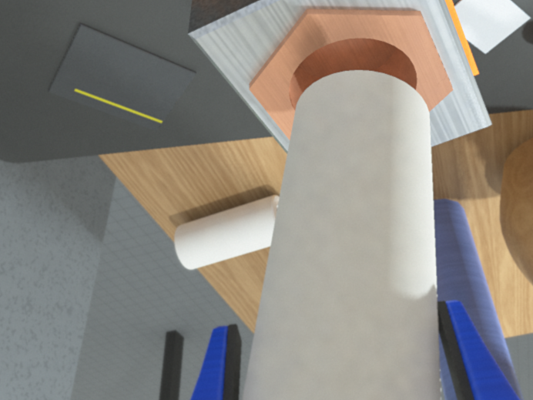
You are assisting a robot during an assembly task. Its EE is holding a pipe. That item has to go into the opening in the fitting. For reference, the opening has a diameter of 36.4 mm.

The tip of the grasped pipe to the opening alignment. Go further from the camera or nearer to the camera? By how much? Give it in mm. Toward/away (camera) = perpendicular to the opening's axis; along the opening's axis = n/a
3 mm further
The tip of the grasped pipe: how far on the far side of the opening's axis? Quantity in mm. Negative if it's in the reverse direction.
-3
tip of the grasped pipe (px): (361, 121)
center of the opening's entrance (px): (353, 89)
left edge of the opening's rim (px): (290, 101)
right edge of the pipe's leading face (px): (429, 117)
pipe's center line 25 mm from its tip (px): (355, 198)
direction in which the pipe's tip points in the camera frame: [0.10, -0.72, 0.68]
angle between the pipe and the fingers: 15°
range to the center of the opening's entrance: 16.4 cm
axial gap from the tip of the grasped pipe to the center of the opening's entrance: 15 mm
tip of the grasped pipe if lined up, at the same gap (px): (360, 127)
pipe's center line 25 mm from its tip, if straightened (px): (375, 198)
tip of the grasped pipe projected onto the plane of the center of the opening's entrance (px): (354, 82)
